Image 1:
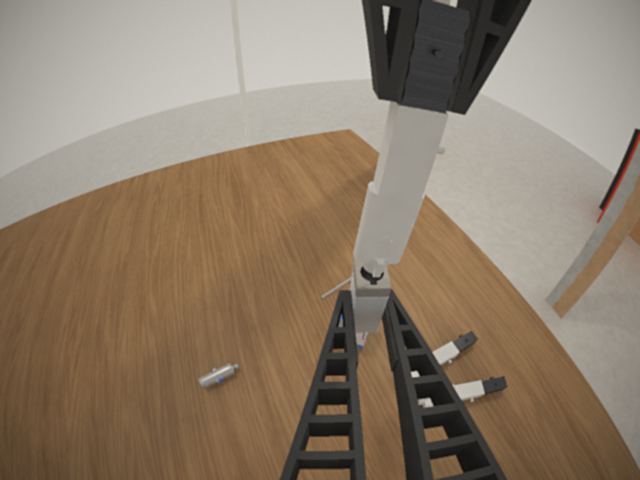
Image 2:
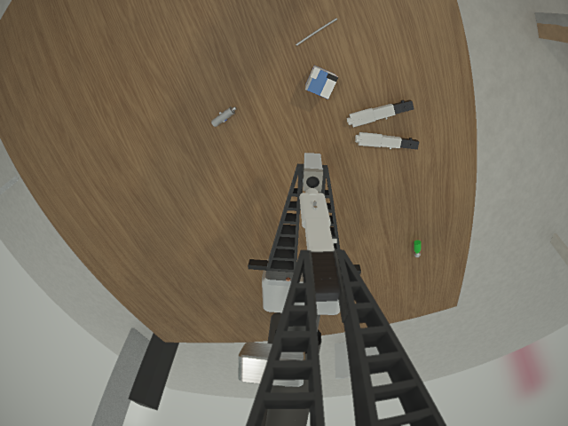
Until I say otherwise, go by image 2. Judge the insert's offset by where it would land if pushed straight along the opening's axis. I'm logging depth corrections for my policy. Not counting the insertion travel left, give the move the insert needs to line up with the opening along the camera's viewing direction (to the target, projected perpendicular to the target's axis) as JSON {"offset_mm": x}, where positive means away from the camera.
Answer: {"offset_mm": -4.3}

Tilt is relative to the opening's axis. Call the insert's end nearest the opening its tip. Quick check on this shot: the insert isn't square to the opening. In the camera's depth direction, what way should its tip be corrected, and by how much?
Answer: Away from the camera, 2.0°

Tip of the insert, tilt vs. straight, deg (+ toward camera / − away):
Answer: 2.0°

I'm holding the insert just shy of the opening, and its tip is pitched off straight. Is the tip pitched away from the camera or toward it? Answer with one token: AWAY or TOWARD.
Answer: TOWARD

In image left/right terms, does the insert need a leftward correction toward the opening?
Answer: No

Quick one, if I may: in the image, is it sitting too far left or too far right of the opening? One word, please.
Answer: left

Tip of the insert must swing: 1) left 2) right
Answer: 2

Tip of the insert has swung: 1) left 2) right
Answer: 1
